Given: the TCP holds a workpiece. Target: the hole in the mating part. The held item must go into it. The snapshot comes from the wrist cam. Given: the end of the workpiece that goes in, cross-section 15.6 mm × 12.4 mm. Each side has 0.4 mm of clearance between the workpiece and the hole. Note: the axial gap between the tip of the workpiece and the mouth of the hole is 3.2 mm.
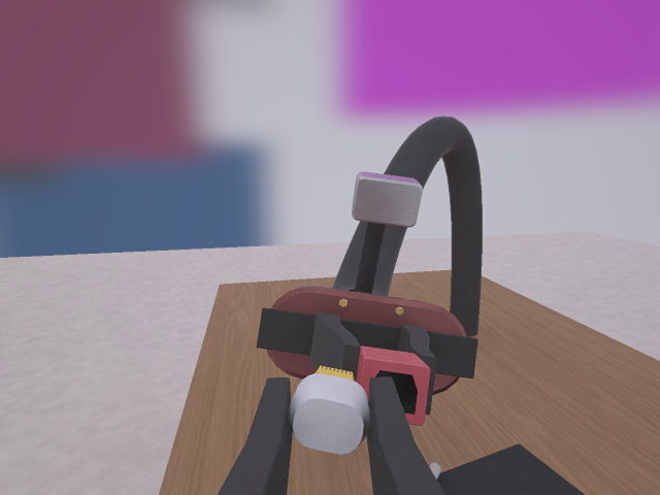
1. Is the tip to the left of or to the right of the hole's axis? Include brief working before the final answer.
Tip at (332, 387), hole at (393, 391)
Gap along the axis ≈ 3.2 mm
Pushed straight in, it lands at (332, 384)
Its miss has a component of 56.5 px to the left
Scale that way ≈ 2.91 px/mm
Offset = 56.5 / 2.91 = 19.4 mm
Answer: left
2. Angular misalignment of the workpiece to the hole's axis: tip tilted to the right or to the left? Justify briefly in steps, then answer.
Tip at (332, 387)
30 mm back along its center line: (328, 420)
If it were straight, that would be at (333, 420)
The difference has a component of 4.3 px to the left
At about 3.87 px/mm, that's 4.3 / 3.87 = 1.1 mm
Its rear end leans asin(1.1 / 30) = 2° that way, so its tip points to the right
Answer: right
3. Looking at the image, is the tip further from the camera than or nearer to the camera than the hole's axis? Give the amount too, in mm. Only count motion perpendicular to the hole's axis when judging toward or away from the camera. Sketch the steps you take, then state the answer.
Tip at (332, 387), hole at (393, 391)
Gap along the axis ≈ 3.2 mm
Pushed straight in, it lands at (332, 384)
Its miss has a component of 23.9 px nearer to the camera
Scale that way ≈ 2.97 px/mm
Offset = 23.9 / 2.97 = 8.0 mm
Answer: 8.0 mm nearer
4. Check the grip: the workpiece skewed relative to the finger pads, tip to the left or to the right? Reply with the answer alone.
right
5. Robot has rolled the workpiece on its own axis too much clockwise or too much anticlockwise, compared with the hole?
clockwise
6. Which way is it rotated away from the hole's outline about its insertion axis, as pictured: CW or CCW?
CW
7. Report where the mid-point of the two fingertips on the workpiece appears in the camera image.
(329, 408)
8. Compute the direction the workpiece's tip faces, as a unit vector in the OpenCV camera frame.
[0.04, 0.07, 1.00]
